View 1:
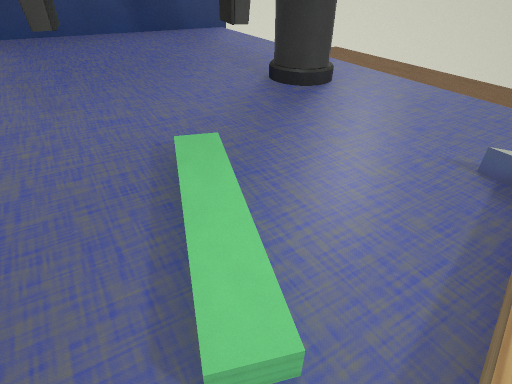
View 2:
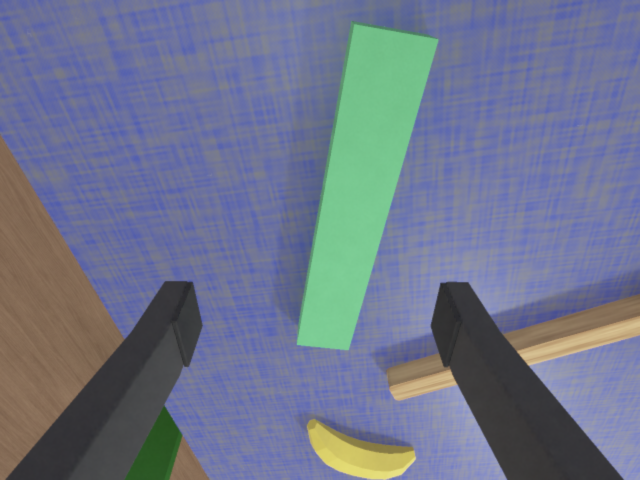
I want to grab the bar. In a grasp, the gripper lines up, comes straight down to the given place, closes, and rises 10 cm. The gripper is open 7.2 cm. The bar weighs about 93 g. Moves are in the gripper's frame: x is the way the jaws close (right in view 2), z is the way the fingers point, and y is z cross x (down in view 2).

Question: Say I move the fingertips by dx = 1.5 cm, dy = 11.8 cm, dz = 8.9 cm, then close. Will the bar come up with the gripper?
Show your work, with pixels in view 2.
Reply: Open fingertips: [284, 343] and [393, 343]
Their height above the table: 1.2 cm
Way in: clear.
The fingers overlap it by 0.4 cm from their tips.
Width at the pads: 3.4 cm
Once gripped, the pads press on it head-on.
Weight: about 93 g
Center of mass: [349, 220], 8.9 cm horizontally from the middle of where it's gripped
The pads can hold that.
Answer: Yes.

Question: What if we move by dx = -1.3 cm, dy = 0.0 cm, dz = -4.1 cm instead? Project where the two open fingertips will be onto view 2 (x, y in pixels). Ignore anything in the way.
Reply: [88, 433] and [420, 433]

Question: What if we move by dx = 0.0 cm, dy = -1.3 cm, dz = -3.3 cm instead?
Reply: [150, 364] and [483, 365]

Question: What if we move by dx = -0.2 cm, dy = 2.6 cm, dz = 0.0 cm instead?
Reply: [205, 361] and [415, 361]

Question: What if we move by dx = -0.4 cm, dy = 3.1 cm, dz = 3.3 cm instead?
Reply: [222, 305] and [394, 305]
